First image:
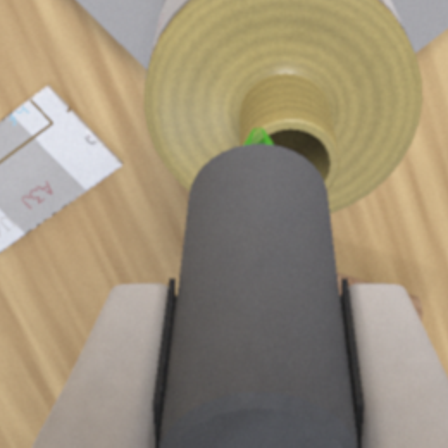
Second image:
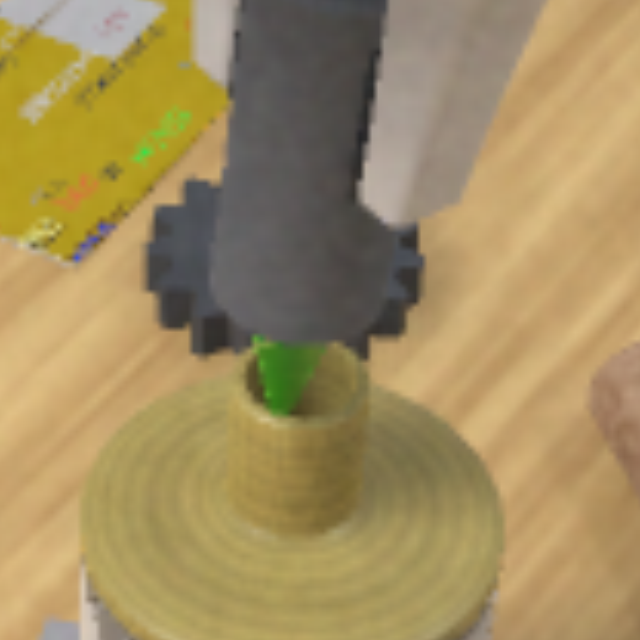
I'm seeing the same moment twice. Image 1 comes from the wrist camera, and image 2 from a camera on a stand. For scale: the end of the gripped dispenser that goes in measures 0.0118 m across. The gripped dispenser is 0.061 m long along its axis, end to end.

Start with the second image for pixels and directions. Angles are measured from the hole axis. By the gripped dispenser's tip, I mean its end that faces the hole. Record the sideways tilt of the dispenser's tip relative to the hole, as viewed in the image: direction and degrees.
Left, 4°
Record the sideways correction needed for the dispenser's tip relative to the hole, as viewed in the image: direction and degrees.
Right, 4°
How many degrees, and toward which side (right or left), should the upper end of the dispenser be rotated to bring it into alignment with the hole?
4° to the left
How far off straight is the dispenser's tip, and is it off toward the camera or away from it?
2°, toward the camera
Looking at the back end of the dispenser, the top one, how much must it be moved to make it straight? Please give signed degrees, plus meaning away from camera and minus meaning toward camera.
-2°
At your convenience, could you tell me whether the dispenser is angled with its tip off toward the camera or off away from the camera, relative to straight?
Toward
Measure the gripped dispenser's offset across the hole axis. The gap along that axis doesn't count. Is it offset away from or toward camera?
Toward
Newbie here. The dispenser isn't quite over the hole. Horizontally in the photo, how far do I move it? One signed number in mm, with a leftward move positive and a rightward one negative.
-2 mm
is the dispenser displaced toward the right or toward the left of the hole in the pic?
toward the left
